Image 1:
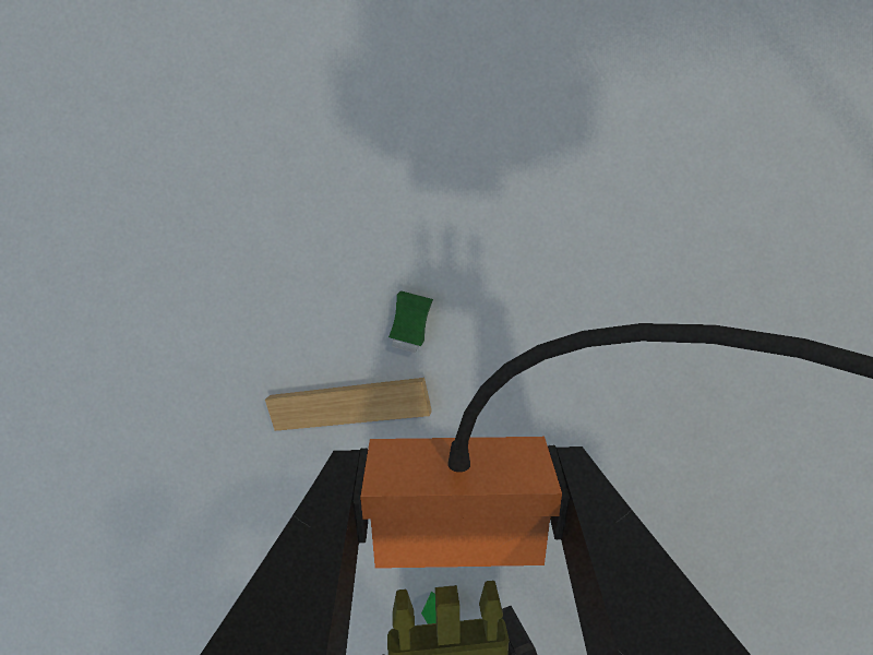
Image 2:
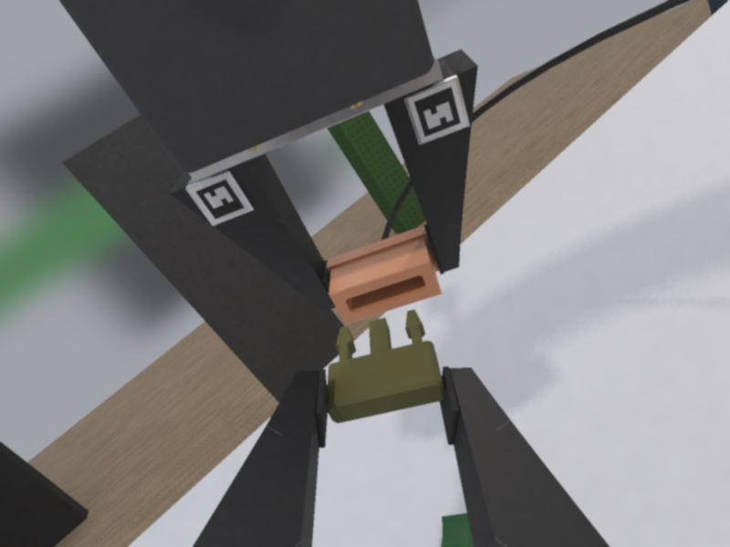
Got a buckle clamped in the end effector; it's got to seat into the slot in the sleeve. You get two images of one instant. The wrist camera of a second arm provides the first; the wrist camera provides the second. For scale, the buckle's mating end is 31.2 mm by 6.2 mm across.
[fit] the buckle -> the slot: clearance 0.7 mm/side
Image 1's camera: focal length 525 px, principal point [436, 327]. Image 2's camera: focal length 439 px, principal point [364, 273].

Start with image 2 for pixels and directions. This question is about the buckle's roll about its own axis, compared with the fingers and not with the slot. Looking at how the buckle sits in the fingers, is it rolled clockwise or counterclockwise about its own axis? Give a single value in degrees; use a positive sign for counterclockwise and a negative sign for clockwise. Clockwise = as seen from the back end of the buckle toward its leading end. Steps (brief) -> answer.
Across its leading end, its midline runs from [342, 334] to [417, 315]
Square in the fingers, that would run from [340, 325] to [418, 323]
So it's rolled about 16° counterclockwise
Answer: 16
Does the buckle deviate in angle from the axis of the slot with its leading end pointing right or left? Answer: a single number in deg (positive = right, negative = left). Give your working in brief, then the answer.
Leading end at [379, 324]
30 mm back along its center line: [384, 388]
If it were straight, that would be at [383, 388]
The difference has a component of 1.1 px right
At about 3.28 px/mm, that's 1.1 / 3.28 = 0.3 mm
Its back end leans asin(0.3 / 30) = 1° that way, so its leading end points left
Answer: -1
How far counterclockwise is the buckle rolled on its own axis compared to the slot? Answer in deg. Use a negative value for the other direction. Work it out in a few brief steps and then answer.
Across its leading end, its midline runs from [342, 334] to [417, 315]
Matched to the slot, that would run from [343, 336] to [416, 313]
So it's rolled about 5° clockwise
Answer: -5
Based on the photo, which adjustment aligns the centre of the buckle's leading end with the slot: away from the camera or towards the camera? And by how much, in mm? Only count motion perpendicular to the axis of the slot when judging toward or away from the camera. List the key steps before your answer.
Image 2: leading end at [379, 324], slot at [385, 294]
Image 1: leading end at [447, 595], slot at [458, 539]
Let g be the gap along the axis, d the offset away from image 2's camera, and s the offset to the right in image 2
s ≈ -3.3 mm
In image 2 it looks 10.7 mm out along the axis: 0.59 g + 0.81 d + 0.01 s = 10.7
In image 1 it looks 14.2 mm out along the axis: 0.65 g - 0.71 d - 0.26 s = 14.2
Solving: g = 19.5 mm, d = -0.9 mm
Answer: away, 0.9 mm
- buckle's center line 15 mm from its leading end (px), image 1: [447, 629]
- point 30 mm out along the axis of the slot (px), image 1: [457, 613]
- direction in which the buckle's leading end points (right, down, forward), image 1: [-0.02, -0.89, -0.46]
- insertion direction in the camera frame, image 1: [-0.01, -0.89, -0.46]
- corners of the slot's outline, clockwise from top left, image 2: [344, 299], [421, 274], [427, 289], [351, 313]
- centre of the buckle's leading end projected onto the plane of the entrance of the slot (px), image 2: [377, 293]
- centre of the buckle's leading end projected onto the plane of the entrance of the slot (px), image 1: [447, 545]
